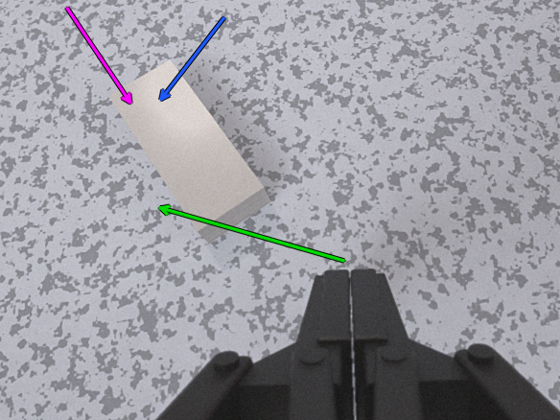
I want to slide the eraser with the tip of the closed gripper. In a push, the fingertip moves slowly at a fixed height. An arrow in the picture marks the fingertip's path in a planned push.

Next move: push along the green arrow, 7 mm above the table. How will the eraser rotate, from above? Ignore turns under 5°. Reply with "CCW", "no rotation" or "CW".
CW
